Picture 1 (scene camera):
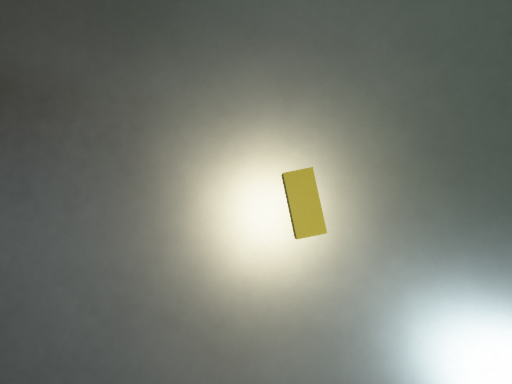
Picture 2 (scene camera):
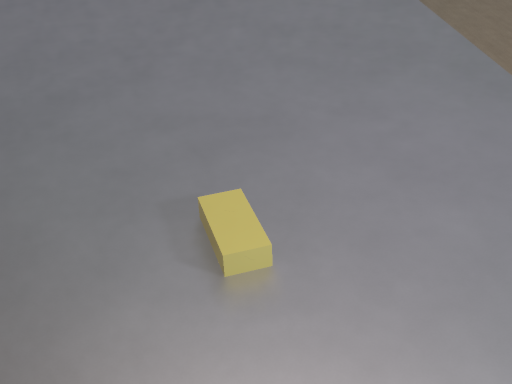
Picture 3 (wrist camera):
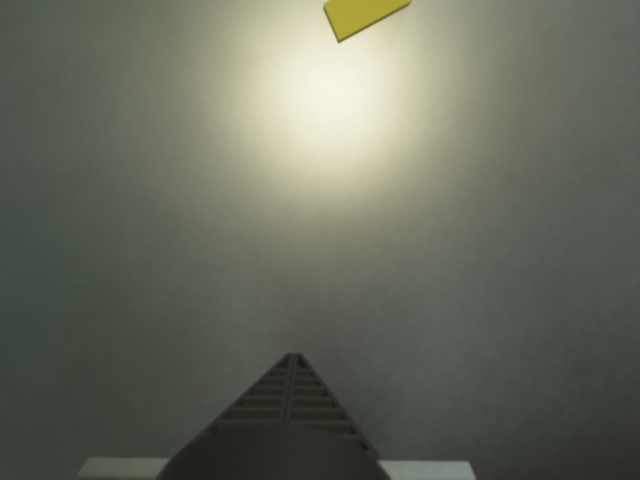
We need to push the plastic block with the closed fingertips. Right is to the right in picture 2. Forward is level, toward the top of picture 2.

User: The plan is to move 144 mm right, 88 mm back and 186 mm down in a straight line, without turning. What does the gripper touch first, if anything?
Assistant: Nothing
